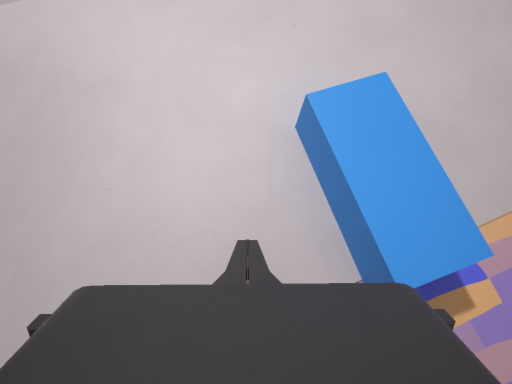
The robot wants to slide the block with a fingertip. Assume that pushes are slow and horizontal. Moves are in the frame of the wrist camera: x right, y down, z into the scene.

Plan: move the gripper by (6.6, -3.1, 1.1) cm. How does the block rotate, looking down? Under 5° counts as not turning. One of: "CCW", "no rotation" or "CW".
no rotation
